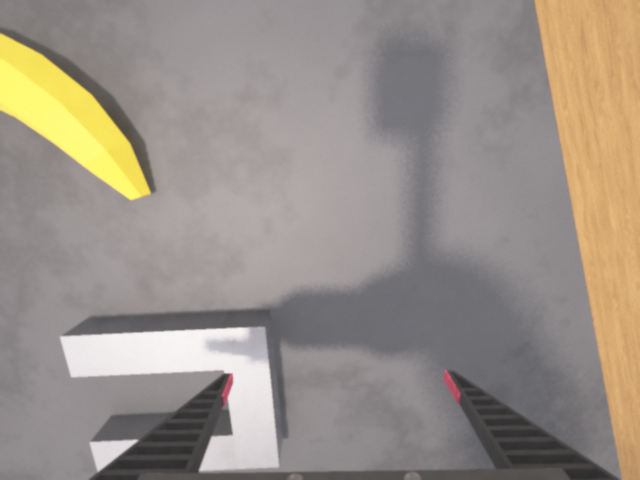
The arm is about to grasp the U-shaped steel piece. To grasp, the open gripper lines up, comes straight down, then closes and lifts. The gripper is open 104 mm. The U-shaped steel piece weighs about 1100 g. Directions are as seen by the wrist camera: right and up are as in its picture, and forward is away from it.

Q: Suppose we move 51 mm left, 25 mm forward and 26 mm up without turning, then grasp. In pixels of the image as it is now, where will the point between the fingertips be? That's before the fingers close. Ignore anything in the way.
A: (246, 312)

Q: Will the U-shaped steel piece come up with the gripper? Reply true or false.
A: false
